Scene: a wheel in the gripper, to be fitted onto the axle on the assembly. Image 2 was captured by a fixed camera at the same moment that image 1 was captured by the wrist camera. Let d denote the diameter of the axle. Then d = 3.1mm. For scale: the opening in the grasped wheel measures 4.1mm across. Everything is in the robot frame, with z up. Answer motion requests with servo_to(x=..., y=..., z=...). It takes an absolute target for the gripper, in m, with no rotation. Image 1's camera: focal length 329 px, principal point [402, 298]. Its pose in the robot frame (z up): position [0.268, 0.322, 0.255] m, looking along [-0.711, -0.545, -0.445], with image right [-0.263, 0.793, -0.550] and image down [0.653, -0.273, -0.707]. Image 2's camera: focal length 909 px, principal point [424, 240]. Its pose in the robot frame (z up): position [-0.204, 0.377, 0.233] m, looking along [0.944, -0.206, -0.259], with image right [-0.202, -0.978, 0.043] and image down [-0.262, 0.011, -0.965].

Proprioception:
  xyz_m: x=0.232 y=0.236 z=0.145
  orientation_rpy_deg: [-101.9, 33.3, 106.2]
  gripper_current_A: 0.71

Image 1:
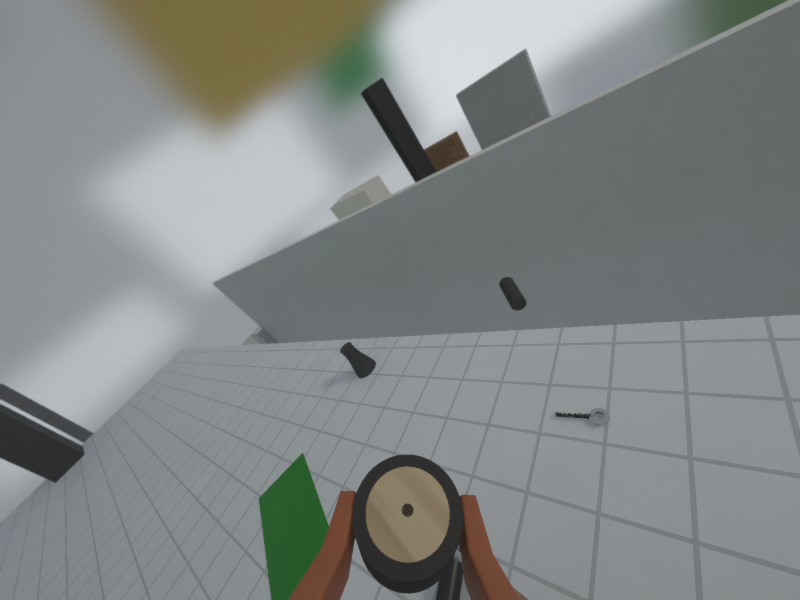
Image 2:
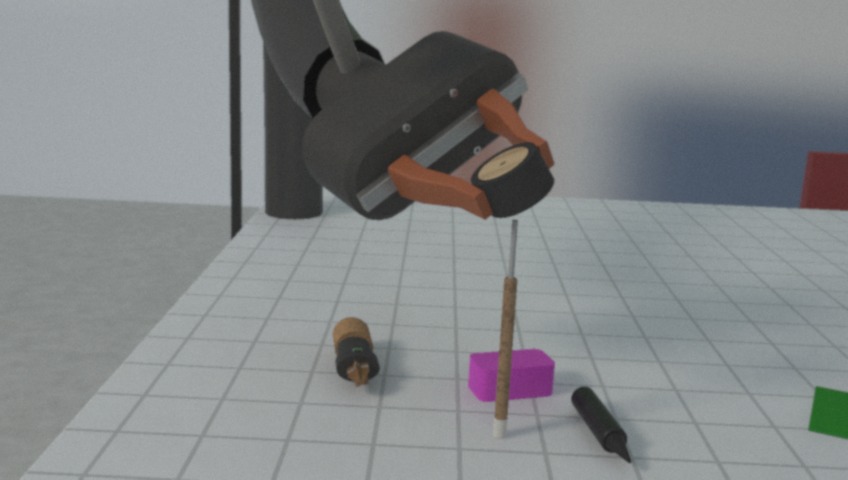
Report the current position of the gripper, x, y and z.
x=0.232 y=0.236 z=0.145

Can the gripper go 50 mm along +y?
servo_to(x=0.232, y=0.286, z=0.145)
